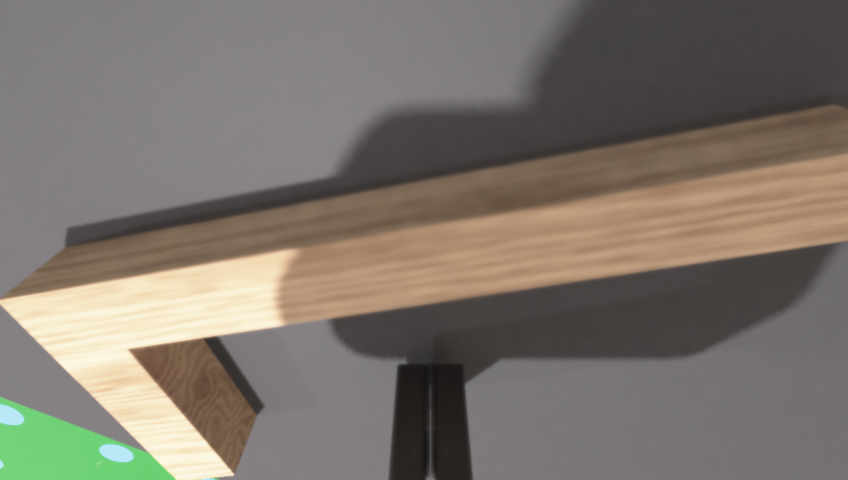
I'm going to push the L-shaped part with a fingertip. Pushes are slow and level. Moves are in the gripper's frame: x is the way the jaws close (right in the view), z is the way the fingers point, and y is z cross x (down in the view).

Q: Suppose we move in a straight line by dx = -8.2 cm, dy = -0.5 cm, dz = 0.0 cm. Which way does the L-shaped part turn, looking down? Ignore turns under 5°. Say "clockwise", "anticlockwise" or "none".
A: clockwise
